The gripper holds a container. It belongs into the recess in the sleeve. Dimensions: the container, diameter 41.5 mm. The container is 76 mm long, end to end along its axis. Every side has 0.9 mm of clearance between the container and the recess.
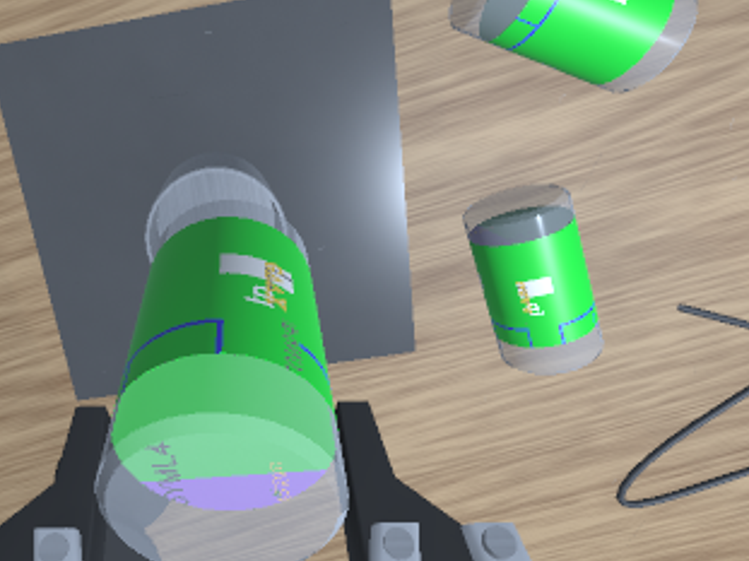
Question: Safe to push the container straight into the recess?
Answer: Not yet. Swing the container's rear end 3 deg to the right and 15 deg toward the top of the picture, pivoting on its leading end. Shift the container 4 mm to the left. Then push it straight in.
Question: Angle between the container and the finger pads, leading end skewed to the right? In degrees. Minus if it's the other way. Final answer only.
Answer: 3
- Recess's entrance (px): (216, 239)
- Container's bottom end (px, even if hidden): (230, 265)
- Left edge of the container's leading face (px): (162, 263)
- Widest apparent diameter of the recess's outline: 134 px
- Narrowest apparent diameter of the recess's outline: 129 px
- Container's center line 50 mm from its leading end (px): (224, 398)
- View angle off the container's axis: 32 deg
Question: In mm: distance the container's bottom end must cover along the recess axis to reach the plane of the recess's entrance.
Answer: Hard to tell from nearly end-on: roughly 25 to 45 mm. A side view would settle it.
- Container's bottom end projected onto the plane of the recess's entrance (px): (227, 238)
